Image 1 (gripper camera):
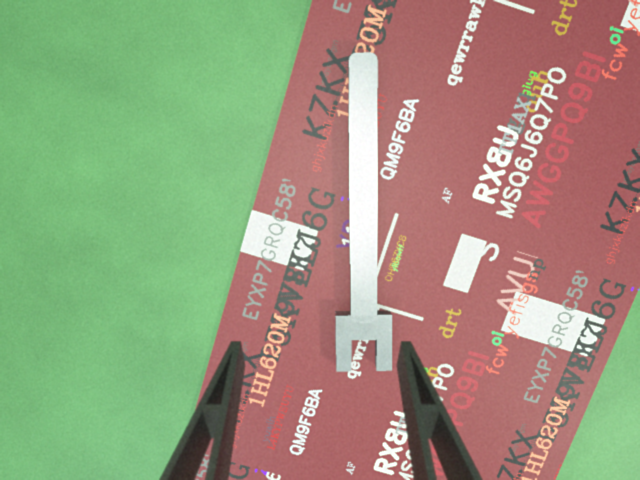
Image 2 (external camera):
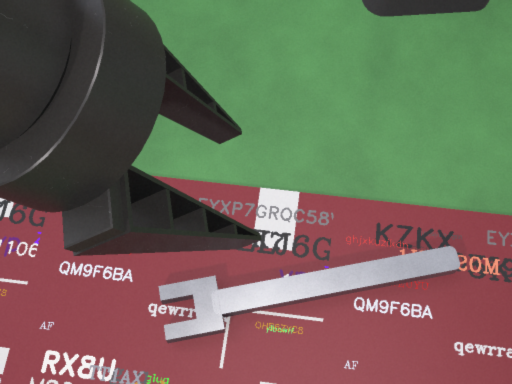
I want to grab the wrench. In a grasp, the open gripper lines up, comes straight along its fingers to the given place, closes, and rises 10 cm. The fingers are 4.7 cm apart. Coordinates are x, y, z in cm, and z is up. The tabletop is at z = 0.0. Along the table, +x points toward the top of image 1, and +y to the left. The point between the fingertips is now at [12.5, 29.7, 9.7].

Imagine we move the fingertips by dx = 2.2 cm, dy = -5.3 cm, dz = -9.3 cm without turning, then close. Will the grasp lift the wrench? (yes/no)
no

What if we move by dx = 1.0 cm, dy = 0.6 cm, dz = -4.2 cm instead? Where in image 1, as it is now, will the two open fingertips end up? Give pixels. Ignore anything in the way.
[245, 285] and [364, 285]

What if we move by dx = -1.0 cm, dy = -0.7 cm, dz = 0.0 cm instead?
[267, 383] and [421, 383]

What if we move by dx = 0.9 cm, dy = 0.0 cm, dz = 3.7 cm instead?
[210, 385] and [431, 386]

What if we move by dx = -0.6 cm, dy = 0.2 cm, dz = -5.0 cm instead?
[260, 317] and [371, 317]

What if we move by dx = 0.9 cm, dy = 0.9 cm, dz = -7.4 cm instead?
[253, 270] and [352, 270]

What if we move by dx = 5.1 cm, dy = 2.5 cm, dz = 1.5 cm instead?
[125, 186] and [313, 186]

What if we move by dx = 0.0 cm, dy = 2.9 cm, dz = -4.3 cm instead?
[191, 308] and [307, 308]
